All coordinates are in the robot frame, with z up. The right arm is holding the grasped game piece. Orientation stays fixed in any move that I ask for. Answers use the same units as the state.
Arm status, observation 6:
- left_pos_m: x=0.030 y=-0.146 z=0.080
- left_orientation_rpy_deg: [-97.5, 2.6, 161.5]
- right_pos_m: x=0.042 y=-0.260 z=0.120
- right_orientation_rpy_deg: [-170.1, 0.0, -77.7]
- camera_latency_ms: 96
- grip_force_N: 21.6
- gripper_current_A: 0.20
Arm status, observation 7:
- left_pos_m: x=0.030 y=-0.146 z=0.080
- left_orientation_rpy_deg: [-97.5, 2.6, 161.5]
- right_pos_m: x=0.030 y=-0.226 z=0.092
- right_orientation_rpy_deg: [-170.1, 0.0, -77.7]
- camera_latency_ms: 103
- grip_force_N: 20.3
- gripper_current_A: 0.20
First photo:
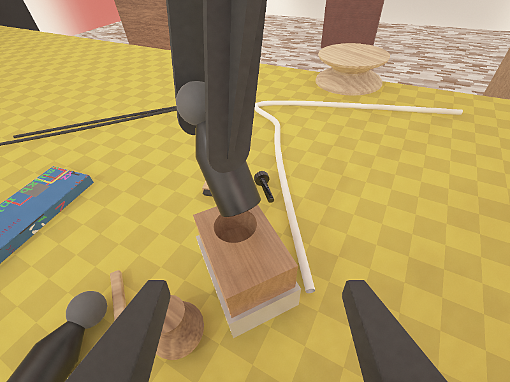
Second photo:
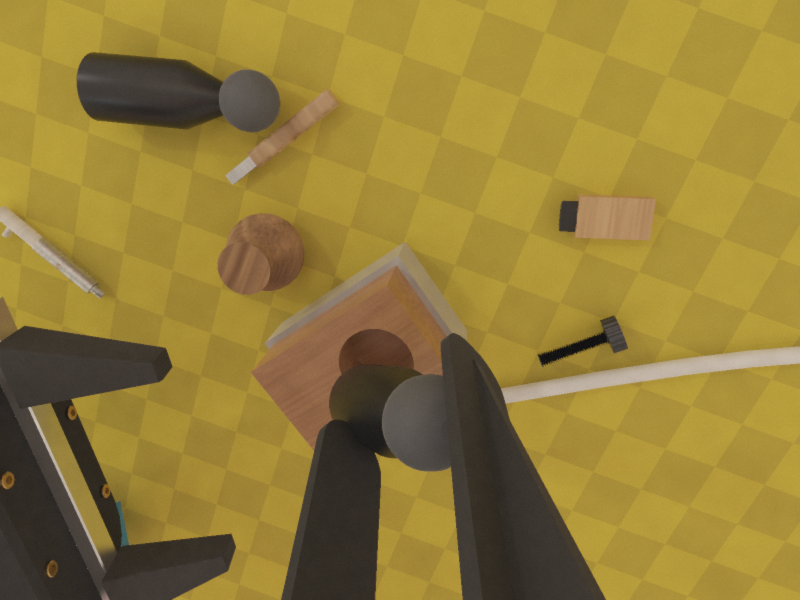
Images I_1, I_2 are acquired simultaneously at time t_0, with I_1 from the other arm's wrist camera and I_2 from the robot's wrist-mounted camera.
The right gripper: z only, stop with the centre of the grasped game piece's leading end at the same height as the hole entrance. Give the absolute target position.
x=0.030 y=-0.226 z=0.074
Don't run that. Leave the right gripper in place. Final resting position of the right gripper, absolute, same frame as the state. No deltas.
x=0.030 y=-0.226 z=0.092
